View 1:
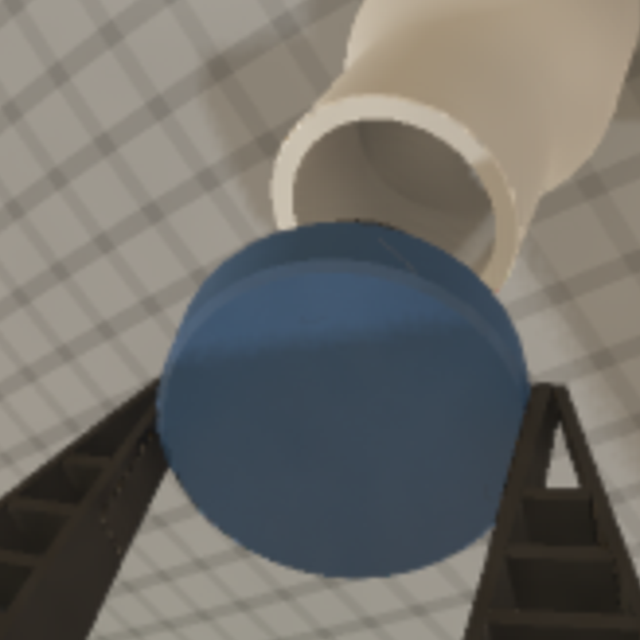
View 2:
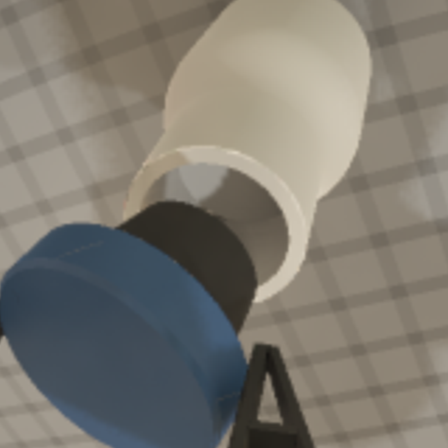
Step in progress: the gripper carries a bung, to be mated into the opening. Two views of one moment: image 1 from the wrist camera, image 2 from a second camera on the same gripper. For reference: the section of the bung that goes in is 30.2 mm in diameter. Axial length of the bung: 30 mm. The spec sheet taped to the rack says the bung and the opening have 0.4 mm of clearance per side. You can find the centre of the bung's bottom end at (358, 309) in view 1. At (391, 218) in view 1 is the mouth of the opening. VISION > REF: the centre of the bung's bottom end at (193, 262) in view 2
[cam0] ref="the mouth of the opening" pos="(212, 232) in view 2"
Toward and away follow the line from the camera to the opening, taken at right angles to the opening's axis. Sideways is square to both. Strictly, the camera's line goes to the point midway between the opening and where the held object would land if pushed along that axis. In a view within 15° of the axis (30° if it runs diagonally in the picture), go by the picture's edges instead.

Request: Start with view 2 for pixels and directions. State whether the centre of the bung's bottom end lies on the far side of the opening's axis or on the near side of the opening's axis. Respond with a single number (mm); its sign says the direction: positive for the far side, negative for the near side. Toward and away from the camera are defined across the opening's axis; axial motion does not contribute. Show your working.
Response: View 2: leading end at (193, 262), opening at (212, 232)
View 1: leading end at (358, 309), opening at (391, 218)
Let g be the gap along the axis, d the offset away from view 2's camera, and s the offset to the right in view 2
s ≈ -1.1 mm
In view 2 it looks 6.2 mm out along the axis: 0.59 g + 0.81 d + 0.01 s = 6.2
In view 1 it looks 12.5 mm out along the axis: 0.58 g - 0.77 d + 0.25 s = 12.5
Solving: g = 16.4 mm, d = -4.3 mm
Answer: -4.3

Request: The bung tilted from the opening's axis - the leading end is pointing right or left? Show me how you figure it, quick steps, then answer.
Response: Leading end at (193, 262)
20 mm back along its center line: (132, 334)
If it were straight, that would be at (163, 335)
The difference has a component of 29.4 px left
At about 6.25 px/mm, that's 29.4 / 6.25 = 4.7 mm
Its back end leans asin(4.7 / 20) = 14° that way, so its leading end points right
Answer: right

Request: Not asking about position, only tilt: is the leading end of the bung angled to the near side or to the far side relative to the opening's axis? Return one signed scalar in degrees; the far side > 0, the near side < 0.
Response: -10

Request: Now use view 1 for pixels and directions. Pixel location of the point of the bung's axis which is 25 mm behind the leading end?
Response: (346, 415)

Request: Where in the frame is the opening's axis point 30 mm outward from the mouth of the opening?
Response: (318, 344)

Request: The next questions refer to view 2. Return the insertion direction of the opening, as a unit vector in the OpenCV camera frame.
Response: [0.00, -0.53, 0.85]

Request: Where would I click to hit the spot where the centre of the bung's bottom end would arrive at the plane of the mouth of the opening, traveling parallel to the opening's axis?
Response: (214, 214)

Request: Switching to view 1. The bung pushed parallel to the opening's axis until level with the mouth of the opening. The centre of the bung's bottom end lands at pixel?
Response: (394, 244)
